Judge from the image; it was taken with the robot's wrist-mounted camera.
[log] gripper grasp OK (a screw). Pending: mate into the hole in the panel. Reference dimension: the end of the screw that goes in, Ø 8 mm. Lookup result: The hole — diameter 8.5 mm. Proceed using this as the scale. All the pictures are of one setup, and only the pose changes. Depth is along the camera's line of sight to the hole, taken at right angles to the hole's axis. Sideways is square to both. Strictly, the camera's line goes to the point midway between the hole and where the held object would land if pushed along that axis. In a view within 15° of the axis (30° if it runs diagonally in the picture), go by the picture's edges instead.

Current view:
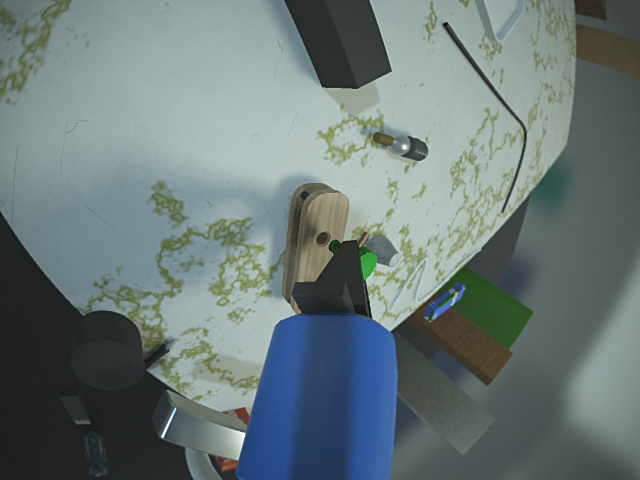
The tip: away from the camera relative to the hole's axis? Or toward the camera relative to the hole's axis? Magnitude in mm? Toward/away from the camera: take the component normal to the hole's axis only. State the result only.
toward, 3 mm
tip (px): [333, 245]
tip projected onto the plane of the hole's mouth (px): [321, 236]
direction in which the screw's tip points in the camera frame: [-0.58, -0.44, 0.69]

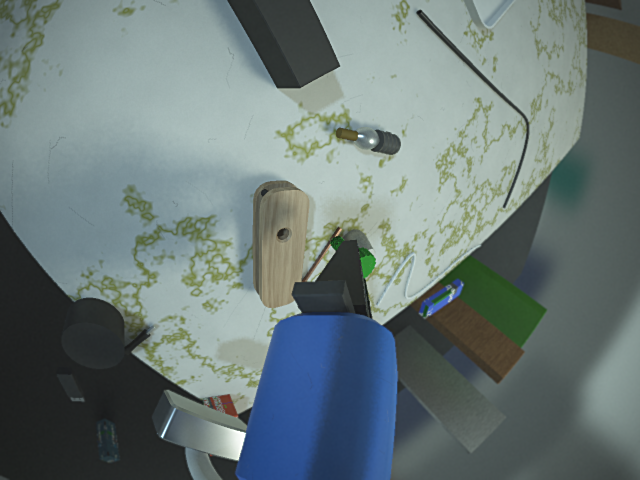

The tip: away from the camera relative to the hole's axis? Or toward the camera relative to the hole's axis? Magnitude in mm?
away, 8 mm
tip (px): [335, 241]
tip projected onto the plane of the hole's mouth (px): [311, 220]
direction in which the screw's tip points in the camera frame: [-0.48, -0.57, 0.67]

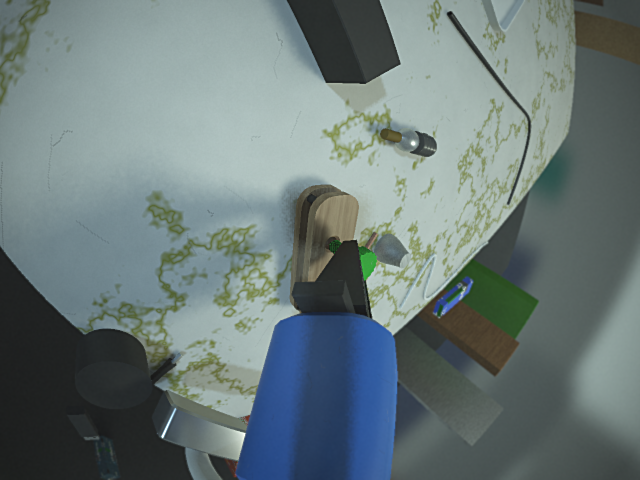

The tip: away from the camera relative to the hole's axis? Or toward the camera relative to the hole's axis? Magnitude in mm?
0 mm
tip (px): [333, 245]
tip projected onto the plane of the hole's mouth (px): [332, 244]
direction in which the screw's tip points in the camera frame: [-0.56, -0.44, 0.71]

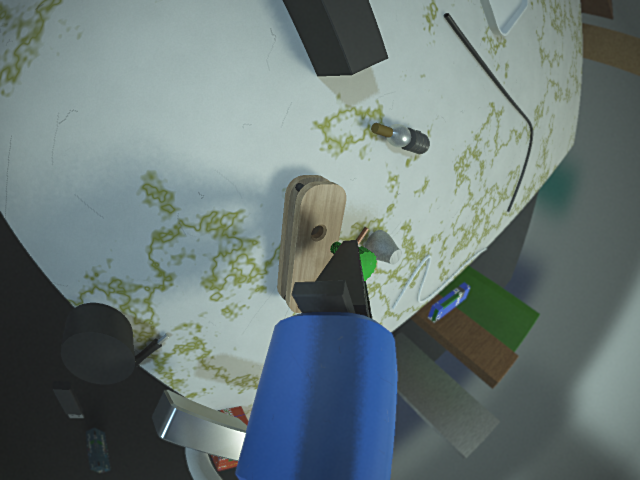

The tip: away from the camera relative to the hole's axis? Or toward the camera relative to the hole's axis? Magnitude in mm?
away, 8 mm
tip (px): [335, 247]
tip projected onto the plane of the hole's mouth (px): [325, 239]
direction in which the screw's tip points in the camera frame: [-0.50, -0.39, 0.77]

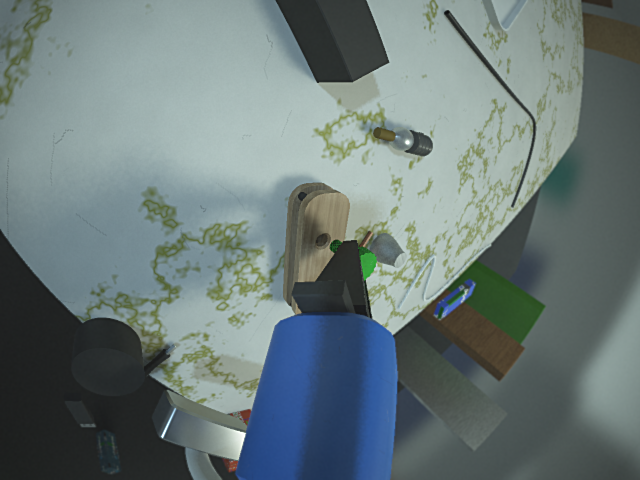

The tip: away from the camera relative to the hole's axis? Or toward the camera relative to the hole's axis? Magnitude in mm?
away, 3 mm
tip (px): [334, 245]
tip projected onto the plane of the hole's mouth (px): [328, 240]
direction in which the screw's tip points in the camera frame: [-0.52, -0.45, 0.72]

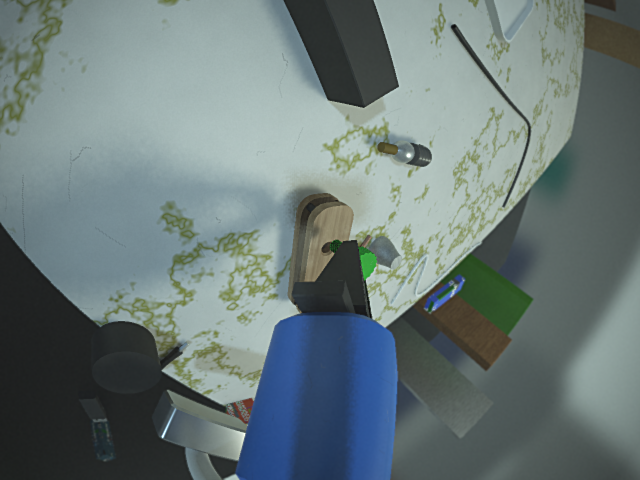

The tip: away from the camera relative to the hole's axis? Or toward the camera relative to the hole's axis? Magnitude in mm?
toward, 12 mm
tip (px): [334, 245]
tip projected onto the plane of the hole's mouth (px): [323, 235]
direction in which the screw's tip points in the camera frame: [-0.52, -0.45, 0.72]
